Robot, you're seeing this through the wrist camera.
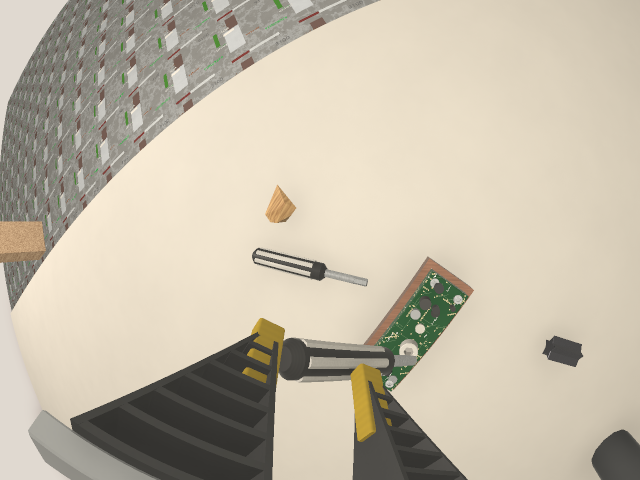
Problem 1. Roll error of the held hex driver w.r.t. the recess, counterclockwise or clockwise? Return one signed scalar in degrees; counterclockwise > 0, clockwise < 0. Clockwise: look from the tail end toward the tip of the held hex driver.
0
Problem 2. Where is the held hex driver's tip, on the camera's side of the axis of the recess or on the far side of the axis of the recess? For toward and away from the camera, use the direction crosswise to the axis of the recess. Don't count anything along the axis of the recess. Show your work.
Tip at (412,360), recess at (408,352)
Gap along the axis ≈ 21.4 mm
Pushed straight in, it lands at (413,346)
Its miss has a component of 5.4 px towards the camera
Scale that way ≈ 1.4 px/mm
Offset = 5.4 / 1.4 = 3.9 mm
Answer: Camera's side
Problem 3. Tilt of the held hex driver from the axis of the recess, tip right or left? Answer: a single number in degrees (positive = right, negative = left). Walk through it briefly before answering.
Tip at (412,360)
50 mm back along its center line: (366,361)
If it were straight, that would be at (411,406)
The difference has a component of 47.8 px left
At about 2.3 px/mm, that's 47.8 / 2.3 = 20.8 mm
Its tail end leans asin(20.8 / 50) = 25° that way, so its tip points right
Answer: 25
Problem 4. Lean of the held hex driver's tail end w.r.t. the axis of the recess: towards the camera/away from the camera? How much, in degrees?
23 degrees towards
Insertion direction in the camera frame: [0.30, -0.03, 0.95]
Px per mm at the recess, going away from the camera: 1.4
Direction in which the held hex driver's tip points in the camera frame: [0.66, 0.31, 0.68]
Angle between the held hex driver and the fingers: 59 degrees
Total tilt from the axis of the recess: 33 degrees
